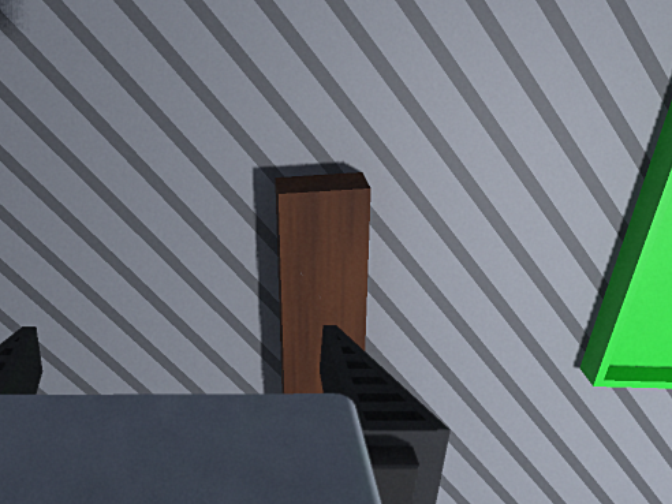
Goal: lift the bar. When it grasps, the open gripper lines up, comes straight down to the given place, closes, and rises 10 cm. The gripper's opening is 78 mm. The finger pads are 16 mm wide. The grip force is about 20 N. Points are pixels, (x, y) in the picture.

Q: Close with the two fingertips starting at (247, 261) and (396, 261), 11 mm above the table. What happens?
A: It's held firmly, and lifts cleanly.
